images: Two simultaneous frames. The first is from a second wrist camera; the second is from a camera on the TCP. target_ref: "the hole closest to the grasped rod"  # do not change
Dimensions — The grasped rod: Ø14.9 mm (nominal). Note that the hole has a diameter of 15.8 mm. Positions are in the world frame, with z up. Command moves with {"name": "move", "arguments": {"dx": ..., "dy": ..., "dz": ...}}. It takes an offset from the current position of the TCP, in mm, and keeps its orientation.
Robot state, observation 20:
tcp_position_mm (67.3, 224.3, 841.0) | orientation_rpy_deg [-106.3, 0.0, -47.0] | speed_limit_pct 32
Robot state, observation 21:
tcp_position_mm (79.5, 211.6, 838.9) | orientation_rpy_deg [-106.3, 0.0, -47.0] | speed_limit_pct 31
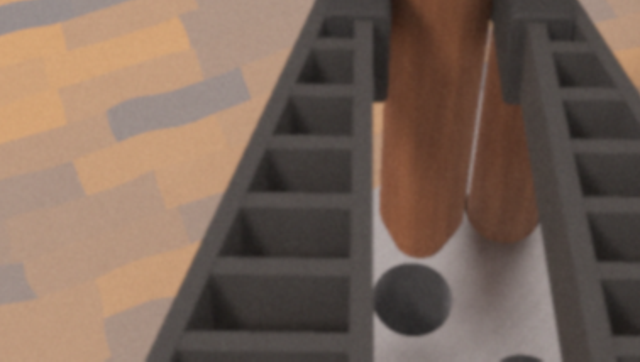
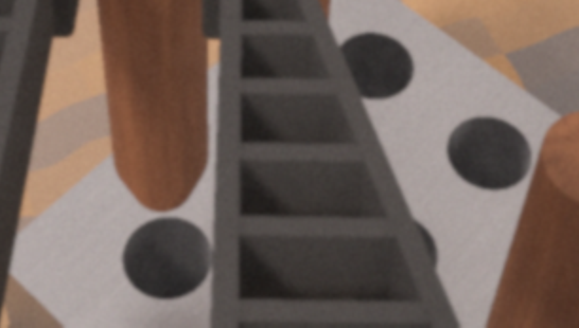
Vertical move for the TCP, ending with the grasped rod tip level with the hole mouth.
{"name": "move", "arguments": {"dx": 0.0, "dy": 0.0, "dz": -27.7}}

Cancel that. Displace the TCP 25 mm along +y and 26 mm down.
{"name": "move", "arguments": {"dx": 0.0, "dy": 25.0, "dz": -26.0}}

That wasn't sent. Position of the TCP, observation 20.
(67.3, 224.3, 841.0)
